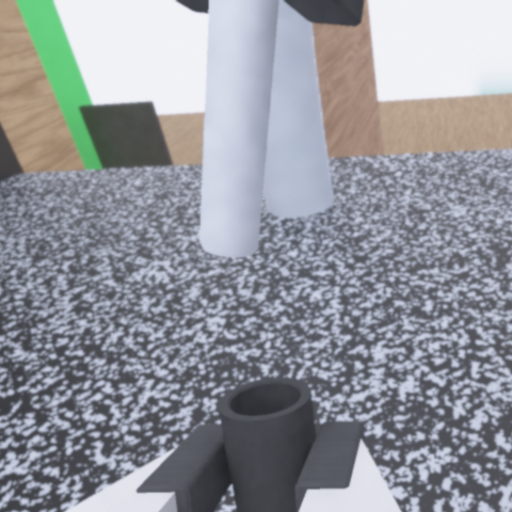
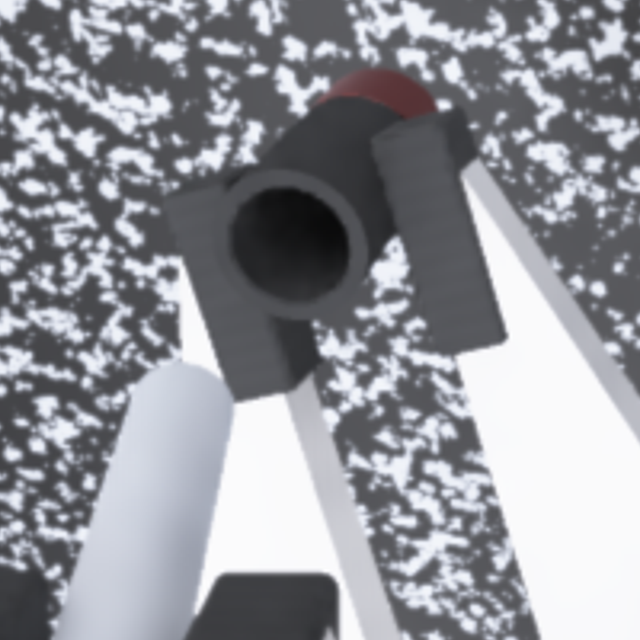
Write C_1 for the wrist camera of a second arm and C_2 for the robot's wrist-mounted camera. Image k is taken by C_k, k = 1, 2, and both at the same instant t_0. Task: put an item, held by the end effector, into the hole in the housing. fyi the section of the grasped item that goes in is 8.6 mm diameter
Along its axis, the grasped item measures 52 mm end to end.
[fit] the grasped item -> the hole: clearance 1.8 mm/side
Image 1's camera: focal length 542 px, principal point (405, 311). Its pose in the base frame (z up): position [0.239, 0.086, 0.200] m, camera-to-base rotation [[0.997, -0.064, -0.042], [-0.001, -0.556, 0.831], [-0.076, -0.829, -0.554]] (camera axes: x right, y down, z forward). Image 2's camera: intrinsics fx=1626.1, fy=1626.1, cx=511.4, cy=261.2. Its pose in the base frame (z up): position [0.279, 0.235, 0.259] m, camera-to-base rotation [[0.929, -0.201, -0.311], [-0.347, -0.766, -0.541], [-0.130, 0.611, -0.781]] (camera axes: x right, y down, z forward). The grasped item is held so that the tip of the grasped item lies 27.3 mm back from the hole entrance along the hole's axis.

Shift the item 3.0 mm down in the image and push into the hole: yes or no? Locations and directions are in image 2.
No. That move goes the wrong way. Tilt the item's tail end 14° left, pivoting on its tip. Move the item 3.0 mm up in the image. Then guide it straight in.
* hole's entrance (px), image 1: (265, 397)
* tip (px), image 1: (229, 248)
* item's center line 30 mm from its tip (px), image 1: (242, 35)
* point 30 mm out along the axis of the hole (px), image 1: (240, 227)
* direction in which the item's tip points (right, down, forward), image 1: [-0.19, 0.90, 0.39]
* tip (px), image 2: (184, 403)
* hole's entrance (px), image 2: (289, 246)
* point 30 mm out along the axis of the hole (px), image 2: (174, 386)
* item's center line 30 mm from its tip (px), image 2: (128, 616)
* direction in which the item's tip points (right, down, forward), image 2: [-0.06, -0.40, 0.92]
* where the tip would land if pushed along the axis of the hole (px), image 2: (286, 274)
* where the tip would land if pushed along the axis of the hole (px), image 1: (253, 405)

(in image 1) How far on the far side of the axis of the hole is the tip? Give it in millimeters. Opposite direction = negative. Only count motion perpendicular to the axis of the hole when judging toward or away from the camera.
-2.2

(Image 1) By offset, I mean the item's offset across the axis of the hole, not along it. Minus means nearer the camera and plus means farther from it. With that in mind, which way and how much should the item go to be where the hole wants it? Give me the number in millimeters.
+2.2 mm
